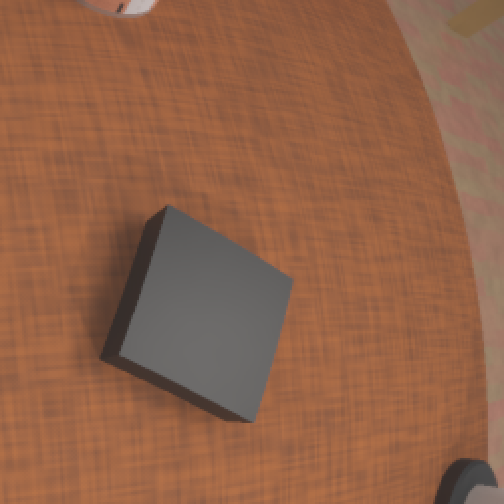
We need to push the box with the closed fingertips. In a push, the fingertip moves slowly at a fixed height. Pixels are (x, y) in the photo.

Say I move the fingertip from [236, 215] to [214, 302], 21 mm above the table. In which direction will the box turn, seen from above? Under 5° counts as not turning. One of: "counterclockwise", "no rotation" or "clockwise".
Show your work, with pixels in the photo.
In the photo, it goes mostly down.
The center of mass is at [202, 317]. Projected to the push's height, it's at [208, 315].
The push's line passes through the center of mass.
Pushing down, through the center of mass, slides it with almost no turn.
Answer: no rotation
